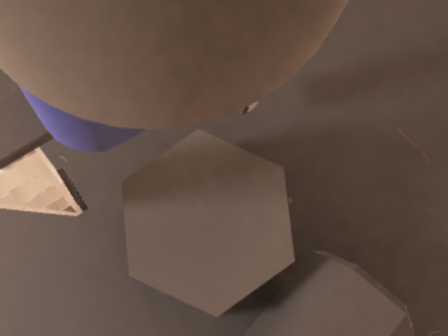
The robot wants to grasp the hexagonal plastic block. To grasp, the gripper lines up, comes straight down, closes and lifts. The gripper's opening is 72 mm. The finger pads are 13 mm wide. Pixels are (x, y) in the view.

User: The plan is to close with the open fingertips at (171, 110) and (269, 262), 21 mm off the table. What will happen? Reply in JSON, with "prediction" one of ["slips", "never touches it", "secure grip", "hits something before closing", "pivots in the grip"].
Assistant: {"prediction": "hits something before closing"}
